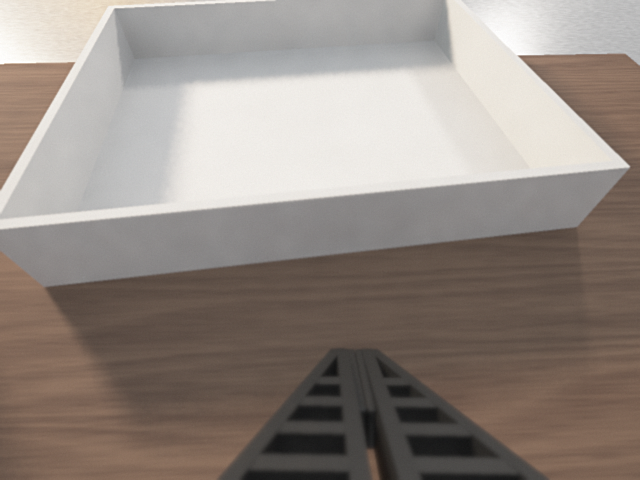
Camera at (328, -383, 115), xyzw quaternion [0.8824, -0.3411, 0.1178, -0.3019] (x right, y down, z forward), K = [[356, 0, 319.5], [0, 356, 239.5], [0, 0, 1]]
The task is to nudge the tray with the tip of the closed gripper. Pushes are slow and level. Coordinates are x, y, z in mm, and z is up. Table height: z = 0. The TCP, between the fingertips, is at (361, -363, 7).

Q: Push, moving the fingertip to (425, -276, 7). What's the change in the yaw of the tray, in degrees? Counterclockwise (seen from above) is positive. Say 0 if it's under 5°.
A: 0
